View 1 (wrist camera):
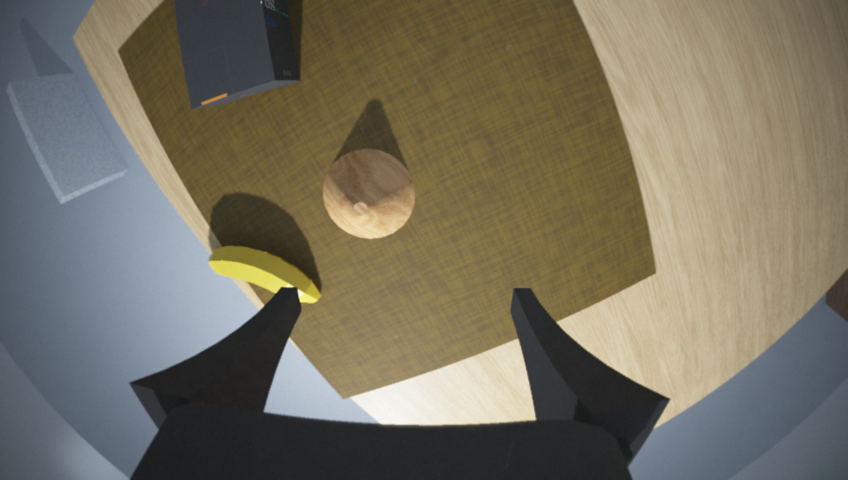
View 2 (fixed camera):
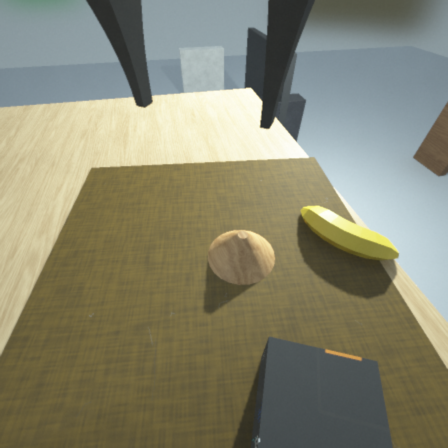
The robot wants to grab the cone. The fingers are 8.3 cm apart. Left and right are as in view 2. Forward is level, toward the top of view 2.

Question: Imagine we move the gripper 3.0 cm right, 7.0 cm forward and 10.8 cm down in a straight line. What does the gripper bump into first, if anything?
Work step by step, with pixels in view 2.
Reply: Path of the gripper's tip: [201, 114] to [236, 181]
Height above the table: 14.0 cm to 3.2 cm
Nothing is in the way.
Answer: Nothing
